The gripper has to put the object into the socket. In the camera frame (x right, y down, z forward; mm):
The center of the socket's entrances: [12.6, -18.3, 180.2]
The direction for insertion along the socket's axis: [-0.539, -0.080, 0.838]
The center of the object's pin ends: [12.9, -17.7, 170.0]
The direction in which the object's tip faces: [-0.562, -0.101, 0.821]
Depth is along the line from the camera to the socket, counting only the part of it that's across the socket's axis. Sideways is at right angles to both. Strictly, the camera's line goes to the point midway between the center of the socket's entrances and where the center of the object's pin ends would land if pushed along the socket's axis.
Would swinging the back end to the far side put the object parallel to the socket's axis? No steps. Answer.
no

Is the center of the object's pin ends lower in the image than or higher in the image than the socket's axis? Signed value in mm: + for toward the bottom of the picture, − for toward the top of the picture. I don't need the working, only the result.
-0.4

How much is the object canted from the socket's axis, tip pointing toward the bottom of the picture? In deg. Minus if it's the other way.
-1

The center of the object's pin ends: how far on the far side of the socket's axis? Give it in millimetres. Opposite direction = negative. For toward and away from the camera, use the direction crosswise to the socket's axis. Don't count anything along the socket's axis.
-5.3
